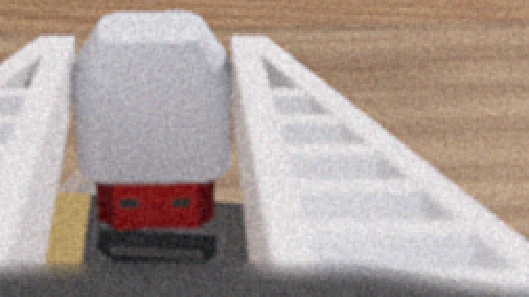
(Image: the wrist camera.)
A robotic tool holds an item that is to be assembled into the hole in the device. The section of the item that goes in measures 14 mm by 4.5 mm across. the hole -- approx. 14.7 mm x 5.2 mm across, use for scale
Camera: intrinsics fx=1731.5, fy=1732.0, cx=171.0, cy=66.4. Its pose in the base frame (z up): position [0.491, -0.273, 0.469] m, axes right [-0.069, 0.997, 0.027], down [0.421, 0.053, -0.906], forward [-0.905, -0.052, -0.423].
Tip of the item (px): [156, 218]
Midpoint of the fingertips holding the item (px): [152, 61]
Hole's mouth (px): [156, 248]
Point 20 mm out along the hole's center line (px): [155, 139]
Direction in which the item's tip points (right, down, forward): [0.02, 0.81, 0.58]
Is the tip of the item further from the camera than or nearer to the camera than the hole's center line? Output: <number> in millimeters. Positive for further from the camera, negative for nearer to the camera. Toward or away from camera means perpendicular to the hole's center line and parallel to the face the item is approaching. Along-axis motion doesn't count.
0.1
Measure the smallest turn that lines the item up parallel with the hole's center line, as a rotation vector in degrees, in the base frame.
[-2, 10, 1]
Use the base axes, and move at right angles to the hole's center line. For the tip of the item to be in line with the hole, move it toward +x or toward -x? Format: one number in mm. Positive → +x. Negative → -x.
0.1
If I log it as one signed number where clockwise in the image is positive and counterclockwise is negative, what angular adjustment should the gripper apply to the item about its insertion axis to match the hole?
4°
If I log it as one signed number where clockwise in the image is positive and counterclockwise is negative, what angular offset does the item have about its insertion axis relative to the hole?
-4°
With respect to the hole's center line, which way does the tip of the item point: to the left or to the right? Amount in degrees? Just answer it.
Right, 1°
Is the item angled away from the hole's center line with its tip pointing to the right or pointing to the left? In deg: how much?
Right, 1°
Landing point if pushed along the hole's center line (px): [156, 248]
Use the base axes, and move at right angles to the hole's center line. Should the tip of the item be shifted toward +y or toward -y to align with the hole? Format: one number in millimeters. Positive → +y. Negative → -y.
0.0
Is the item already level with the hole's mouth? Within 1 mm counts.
No
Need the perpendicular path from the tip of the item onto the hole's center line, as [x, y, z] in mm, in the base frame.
[0.1, 0.0, 0.0]
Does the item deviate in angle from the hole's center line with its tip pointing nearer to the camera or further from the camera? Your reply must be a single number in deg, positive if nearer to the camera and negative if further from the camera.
10
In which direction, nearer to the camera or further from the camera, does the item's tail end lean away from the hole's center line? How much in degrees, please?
Further, 10°
